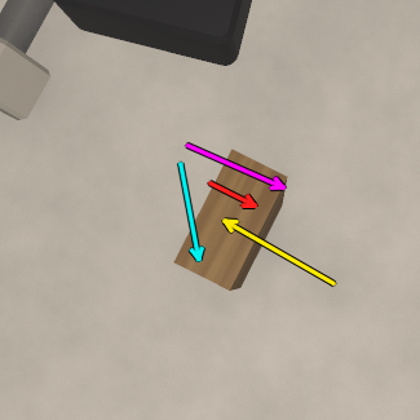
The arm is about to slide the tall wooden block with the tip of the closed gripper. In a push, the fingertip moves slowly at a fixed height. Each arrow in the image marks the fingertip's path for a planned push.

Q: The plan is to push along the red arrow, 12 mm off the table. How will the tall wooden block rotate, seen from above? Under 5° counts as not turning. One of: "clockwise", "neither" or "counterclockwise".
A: clockwise
